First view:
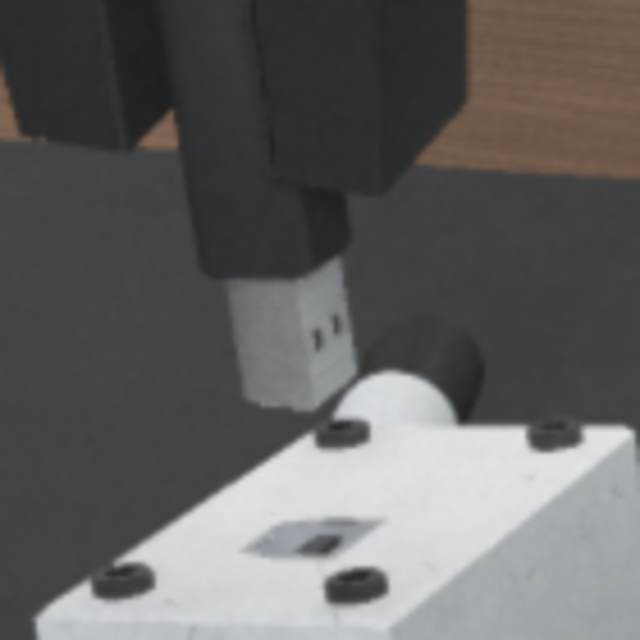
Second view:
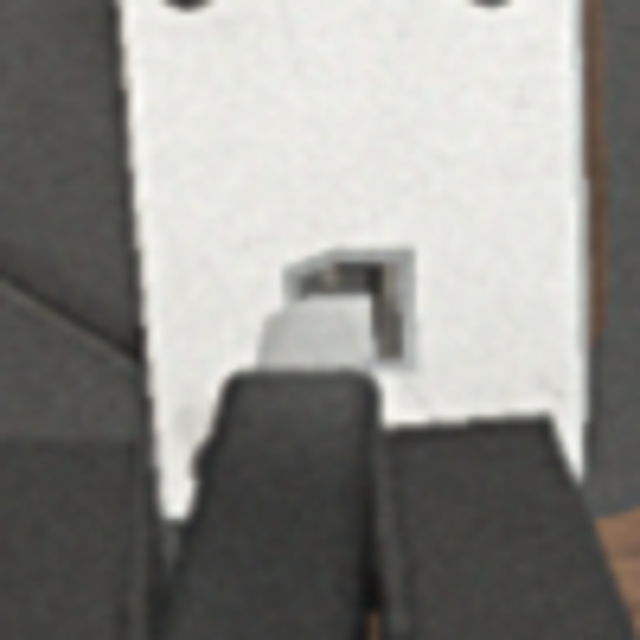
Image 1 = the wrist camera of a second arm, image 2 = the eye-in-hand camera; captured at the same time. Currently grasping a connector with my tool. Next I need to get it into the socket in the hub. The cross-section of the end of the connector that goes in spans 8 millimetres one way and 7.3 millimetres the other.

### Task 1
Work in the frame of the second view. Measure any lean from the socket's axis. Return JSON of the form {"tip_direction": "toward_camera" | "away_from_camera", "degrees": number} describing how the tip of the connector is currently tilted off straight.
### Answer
{"tip_direction": "toward_camera", "degrees": 2.8}
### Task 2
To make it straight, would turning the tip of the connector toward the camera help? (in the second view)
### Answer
No
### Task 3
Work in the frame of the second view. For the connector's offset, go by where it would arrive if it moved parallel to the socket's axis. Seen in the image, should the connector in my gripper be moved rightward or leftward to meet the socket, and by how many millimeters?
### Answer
Rightward, 1.3 mm
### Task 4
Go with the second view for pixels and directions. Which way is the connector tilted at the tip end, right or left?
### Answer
Left
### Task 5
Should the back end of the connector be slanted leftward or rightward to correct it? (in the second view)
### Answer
It should be slanted leftward.
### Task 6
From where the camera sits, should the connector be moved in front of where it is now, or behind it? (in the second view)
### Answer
behind
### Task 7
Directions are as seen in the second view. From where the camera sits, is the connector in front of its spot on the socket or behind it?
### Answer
in front
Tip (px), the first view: [298, 391]
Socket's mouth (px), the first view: [310, 538]
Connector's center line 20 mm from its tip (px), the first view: [263, 169]
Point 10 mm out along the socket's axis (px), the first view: [291, 428]
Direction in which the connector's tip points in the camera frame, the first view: [0.06, 0.89, 0.44]
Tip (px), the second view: [320, 347]
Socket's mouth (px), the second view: [350, 312]
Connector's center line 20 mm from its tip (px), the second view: [293, 503]
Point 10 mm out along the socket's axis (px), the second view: [333, 369]
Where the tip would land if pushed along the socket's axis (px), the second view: [343, 277]
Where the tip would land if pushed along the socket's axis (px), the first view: [321, 527]
